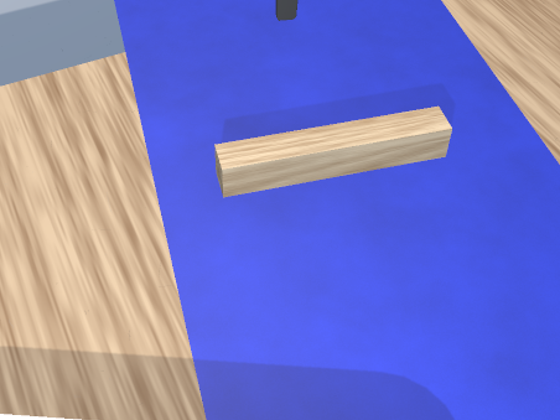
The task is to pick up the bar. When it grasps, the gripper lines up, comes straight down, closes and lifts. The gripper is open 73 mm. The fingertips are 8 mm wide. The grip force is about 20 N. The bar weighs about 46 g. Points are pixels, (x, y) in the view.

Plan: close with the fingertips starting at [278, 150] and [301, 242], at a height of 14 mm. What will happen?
A finger hits the bar on the way in.
